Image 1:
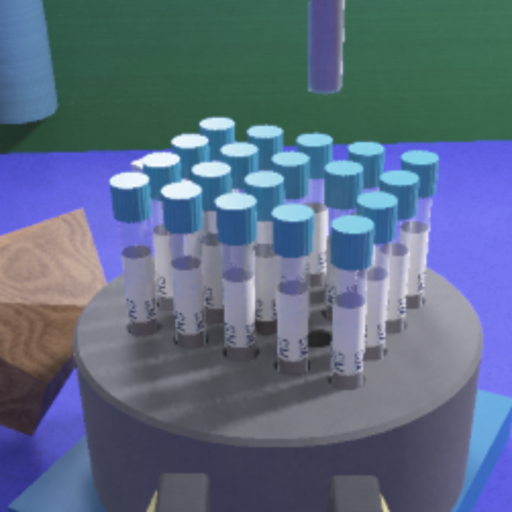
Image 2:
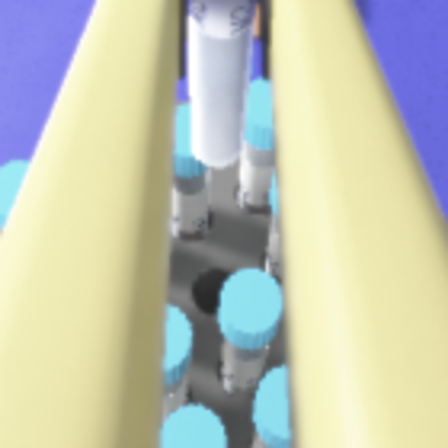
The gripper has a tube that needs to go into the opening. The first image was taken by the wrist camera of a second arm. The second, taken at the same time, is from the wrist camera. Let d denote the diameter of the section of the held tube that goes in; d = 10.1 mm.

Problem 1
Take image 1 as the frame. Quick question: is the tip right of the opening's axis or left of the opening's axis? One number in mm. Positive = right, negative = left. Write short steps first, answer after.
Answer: Tip at [324, 89], opening at [316, 338]
Gap along the axis ≈ 86.2 mm
Pushed straight in, it lands at [319, 338]
Its miss has a component of 2.7 px right
Scale that way ≈ 2.88 px/mm
Offset = 2.7 / 2.88 = 0.9 mm
=> 0.9

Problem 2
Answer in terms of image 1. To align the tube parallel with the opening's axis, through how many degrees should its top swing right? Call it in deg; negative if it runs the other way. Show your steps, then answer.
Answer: Tip at [324, 89]
20 mm back along its center line: [326, 18]
If it were straight, that would be at [326, 18]
The difference has a component of 0.0 px left
At about 3.53 px/mm, that's 0.0 / 3.53 = 0.0 mm
Its top leans asin(0.0 / 20) = 0° that way
=> 0

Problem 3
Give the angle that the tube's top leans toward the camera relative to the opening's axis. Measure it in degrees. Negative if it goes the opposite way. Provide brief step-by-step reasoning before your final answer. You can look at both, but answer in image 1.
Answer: If it were straight, the tube would be seen about 73° from end-on
It's seen about 73° from end-on
Its top leans 73 - 73 = 0°
=> 0

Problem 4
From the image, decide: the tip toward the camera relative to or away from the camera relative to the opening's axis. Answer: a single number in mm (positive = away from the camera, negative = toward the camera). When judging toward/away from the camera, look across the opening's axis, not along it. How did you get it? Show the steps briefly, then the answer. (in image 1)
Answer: Image 1: tip at [324, 89], opening at [316, 338]
Image 2: tip at [218, 144], opening at [214, 291]
Let g be the gap along the axis, d the offset away from image 1's camera, and s the offset to the right in image 1
s ≈ 0.9 mm
In image 1 it looks 73.6 mm out along the axis: 0.86 g + 0.52 d = 73.6
In image 2 it looks 25.6 mm out along the axis: 0.29 g - 0.69 d + 0.66 s = 25.6
Solving: g = 85.7 mm, d = -0.2 mm
=> -0.2
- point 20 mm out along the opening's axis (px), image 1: [317, 287]
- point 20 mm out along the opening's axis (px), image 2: [215, 264]
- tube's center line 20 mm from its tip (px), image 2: [219, 95]
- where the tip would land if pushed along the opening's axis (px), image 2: [212, 287]

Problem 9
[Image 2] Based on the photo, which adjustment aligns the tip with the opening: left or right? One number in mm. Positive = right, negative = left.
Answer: 0.5
